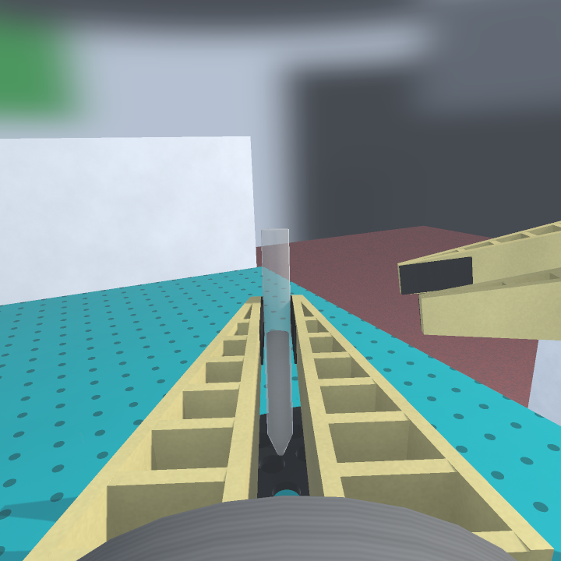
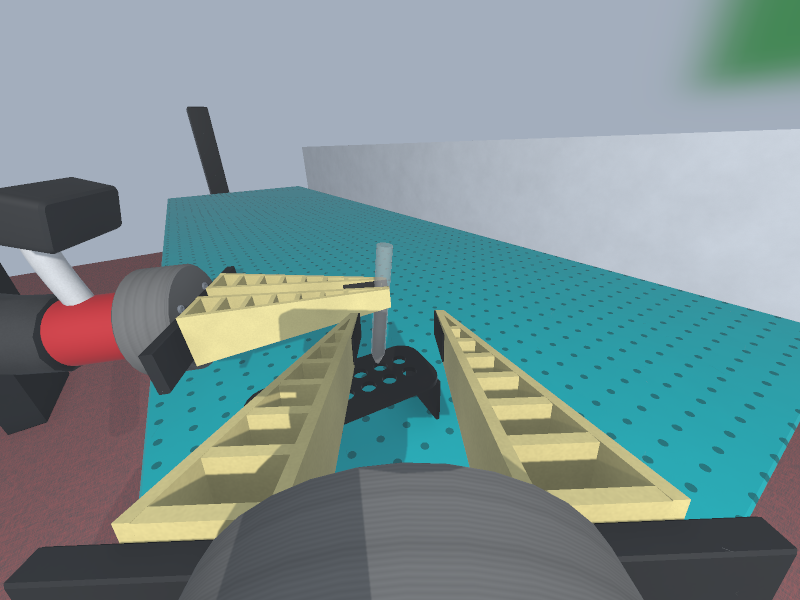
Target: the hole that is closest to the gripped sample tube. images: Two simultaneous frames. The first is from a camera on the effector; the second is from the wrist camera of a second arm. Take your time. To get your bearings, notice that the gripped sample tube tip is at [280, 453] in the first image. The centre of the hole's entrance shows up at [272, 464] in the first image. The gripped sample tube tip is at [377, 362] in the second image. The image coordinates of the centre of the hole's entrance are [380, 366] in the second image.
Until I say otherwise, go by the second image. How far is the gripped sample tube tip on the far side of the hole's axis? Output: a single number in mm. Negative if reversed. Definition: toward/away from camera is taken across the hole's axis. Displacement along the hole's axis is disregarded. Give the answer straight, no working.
-3.8
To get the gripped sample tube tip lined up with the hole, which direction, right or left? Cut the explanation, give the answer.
Right
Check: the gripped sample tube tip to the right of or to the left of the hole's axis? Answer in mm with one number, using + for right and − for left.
-2.0
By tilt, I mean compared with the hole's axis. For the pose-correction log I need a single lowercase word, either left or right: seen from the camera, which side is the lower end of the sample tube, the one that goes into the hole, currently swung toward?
left
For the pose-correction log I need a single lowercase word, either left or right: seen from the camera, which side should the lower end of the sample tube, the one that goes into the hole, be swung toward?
right
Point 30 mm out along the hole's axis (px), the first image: [269, 401]
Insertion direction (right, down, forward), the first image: [0.03, 0.96, 0.28]
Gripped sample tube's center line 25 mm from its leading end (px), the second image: [379, 334]
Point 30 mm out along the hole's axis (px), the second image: [377, 333]
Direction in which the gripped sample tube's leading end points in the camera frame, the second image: [-0.08, 0.90, 0.43]
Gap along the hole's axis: 6.8 mm
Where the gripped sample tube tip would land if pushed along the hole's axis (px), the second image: [377, 369]
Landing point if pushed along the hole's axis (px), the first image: [281, 467]
